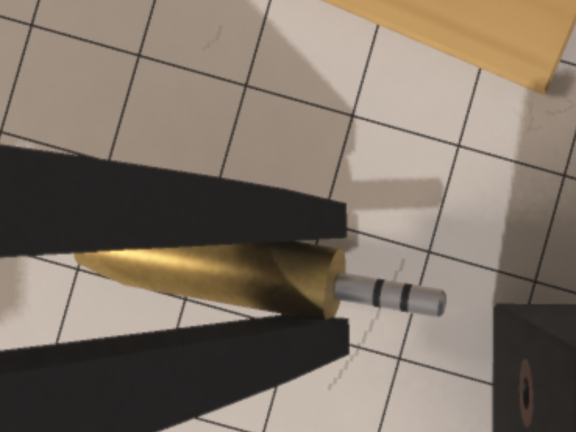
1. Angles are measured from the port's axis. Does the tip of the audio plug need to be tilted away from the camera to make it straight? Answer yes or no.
yes

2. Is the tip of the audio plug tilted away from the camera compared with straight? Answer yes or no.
no

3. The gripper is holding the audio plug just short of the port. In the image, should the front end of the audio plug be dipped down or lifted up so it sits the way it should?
up

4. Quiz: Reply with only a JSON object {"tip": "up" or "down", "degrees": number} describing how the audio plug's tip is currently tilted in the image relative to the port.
{"tip": "down", "degrees": 10}

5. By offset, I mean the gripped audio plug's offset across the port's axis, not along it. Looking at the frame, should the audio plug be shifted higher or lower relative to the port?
Lower

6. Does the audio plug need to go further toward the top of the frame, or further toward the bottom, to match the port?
Further toward the bottom

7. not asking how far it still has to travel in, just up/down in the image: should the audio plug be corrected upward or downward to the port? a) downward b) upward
a

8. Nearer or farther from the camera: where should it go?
nearer

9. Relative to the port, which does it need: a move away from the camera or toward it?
toward

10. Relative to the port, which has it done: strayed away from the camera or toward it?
away
